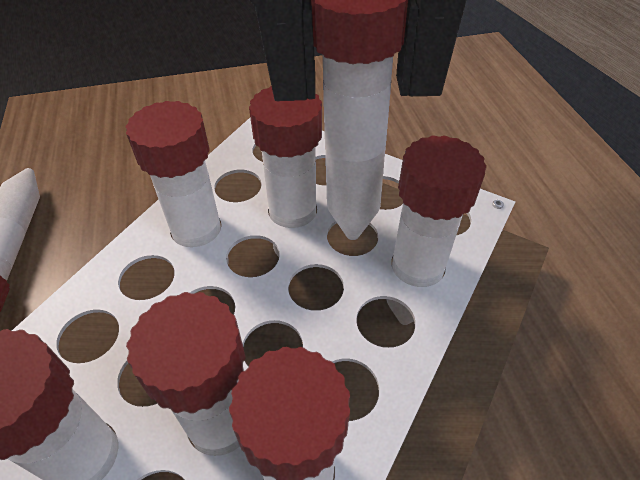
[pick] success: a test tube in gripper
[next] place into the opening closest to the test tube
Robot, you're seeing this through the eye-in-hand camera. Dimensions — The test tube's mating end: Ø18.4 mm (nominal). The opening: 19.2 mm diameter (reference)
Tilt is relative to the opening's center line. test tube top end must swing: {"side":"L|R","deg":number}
{"side":"R","deg":2}
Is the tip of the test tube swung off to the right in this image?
Yes.
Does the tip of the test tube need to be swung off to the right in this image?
No.
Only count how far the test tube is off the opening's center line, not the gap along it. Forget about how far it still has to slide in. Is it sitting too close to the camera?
Yes
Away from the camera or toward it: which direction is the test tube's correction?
Away from the camera.
